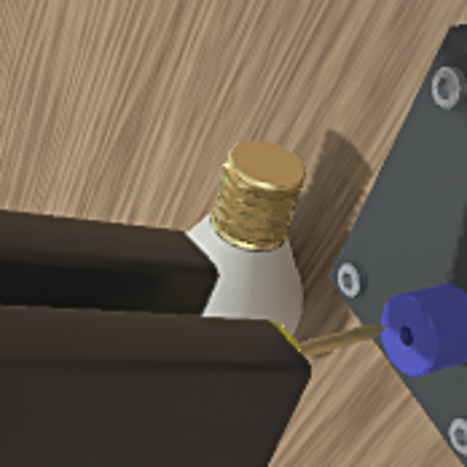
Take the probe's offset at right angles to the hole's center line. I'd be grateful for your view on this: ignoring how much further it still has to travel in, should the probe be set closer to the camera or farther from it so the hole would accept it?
farther

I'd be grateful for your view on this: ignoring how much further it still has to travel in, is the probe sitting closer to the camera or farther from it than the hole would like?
closer

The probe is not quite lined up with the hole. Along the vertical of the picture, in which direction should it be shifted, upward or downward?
Downward

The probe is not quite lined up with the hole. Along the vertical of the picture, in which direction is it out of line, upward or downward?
Upward

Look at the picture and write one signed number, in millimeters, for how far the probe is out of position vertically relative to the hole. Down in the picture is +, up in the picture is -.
-1.8 mm
